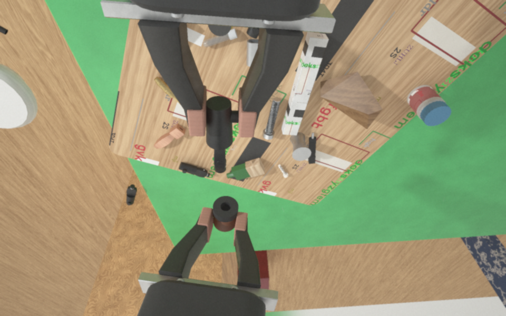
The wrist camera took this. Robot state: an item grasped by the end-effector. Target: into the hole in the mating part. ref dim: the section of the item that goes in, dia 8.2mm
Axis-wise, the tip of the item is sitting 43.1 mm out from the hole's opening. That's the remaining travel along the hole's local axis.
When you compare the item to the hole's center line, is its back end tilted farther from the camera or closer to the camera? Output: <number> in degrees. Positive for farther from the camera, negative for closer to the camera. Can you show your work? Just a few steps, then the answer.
If it were straight, the item would be seen about 40° from end-on
It's seen about 41° from end-on
Its back end leans 41 - 40 = 1° farther from the camera, so its tip points closer to the camera
So: 1
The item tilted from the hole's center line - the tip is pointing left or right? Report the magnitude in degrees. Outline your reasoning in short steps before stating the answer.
Tip at [220, 168]
50 mm back along its center line: [218, 109]
If it were straight, that would be at [220, 110]
The difference has a component of 1.8 px left
At about 1.82 px/mm, that's 1.8 / 1.82 = 1.0 mm
Its back end leans asin(1.0 / 50) = 1° that way, so its tip points right
So: right, 1 degree
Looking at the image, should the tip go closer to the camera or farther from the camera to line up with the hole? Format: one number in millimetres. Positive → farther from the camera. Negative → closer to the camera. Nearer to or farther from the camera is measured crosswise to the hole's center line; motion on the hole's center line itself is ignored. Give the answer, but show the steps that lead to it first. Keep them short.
Tip at [220, 168], hole at [225, 206]
Gap along the axis ≈ 43.1 mm
Pushed straight in, it lands at [219, 203]
Its miss has a component of 2.7 px farther from the camera
Scale that way ≈ 1.06 px/mm
Offset = 2.7 / 1.06 = 2.5 mm
So: -2.5
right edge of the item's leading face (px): [225, 169]
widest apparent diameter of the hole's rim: 11 px
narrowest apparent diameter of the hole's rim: 9 px
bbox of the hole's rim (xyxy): [220, 202, 230, 211]
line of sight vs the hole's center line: 33 degrees
